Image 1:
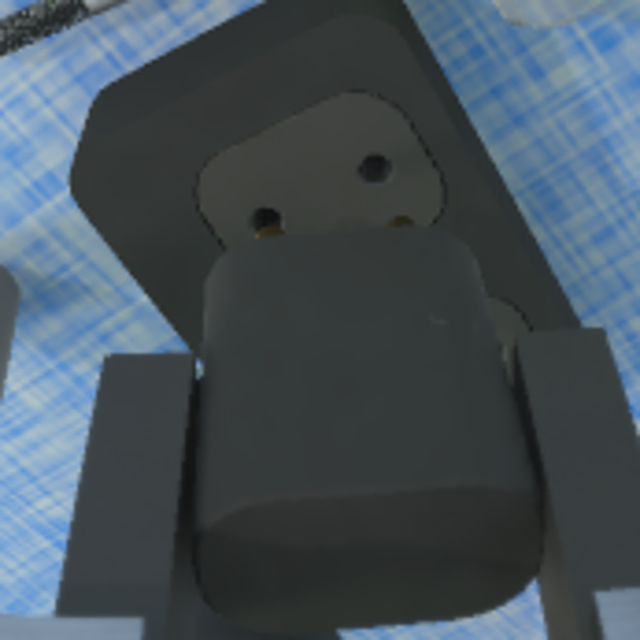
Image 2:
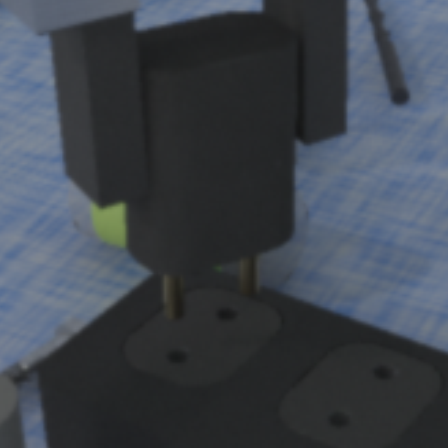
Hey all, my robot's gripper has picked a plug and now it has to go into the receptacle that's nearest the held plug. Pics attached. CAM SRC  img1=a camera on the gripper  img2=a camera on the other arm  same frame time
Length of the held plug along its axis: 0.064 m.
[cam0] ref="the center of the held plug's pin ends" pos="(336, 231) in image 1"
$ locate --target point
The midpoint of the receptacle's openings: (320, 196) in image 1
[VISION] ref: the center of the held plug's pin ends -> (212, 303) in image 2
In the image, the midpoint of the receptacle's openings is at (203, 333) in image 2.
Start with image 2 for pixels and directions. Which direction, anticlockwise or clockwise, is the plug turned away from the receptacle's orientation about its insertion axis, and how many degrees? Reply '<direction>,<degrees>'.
clockwise,26

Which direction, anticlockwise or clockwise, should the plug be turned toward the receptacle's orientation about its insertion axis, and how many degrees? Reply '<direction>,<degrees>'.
anticlockwise,26

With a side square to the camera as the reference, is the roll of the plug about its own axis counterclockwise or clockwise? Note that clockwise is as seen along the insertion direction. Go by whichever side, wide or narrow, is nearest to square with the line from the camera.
counterclockwise

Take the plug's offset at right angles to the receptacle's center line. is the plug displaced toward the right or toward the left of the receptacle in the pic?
toward the right
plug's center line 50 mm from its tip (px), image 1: (361, 473)
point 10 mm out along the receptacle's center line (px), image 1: (321, 233)
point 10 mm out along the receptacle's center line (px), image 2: (201, 297)
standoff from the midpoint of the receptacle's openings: 8.1 mm
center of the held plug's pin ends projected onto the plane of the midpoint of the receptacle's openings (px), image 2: (214, 333)
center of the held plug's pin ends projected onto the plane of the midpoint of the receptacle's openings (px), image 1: (335, 201)

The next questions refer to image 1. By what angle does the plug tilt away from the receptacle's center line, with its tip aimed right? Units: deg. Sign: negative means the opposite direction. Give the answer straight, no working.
-2

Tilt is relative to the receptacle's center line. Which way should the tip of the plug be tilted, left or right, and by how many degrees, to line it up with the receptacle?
Right, 2 degrees
